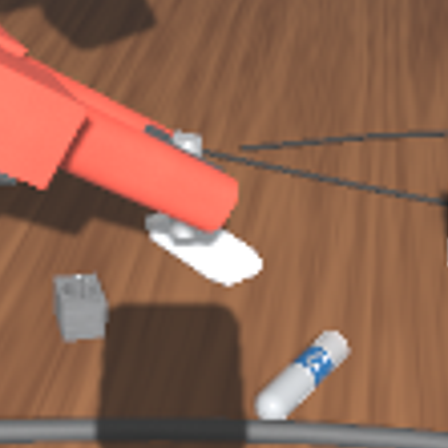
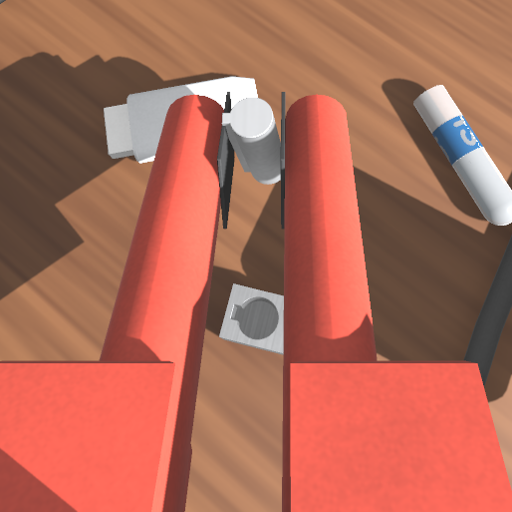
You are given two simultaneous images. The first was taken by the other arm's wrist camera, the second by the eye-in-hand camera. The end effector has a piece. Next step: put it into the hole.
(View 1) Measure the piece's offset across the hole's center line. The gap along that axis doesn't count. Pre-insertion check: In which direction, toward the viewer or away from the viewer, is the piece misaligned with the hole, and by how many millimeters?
Away from the viewer, 13.1 mm
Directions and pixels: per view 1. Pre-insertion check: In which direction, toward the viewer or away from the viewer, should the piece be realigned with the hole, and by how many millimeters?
Toward the viewer, 13.1 mm
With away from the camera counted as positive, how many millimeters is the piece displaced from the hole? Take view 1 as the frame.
13.1 mm
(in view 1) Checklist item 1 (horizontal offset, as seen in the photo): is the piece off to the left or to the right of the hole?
Right
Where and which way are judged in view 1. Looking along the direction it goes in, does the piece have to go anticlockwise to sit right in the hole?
No
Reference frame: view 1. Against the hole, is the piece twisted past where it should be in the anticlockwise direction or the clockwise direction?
anticlockwise
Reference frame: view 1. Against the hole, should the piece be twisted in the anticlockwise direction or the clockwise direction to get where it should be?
clockwise
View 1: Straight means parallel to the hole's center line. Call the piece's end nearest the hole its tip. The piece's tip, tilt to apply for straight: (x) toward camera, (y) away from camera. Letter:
y
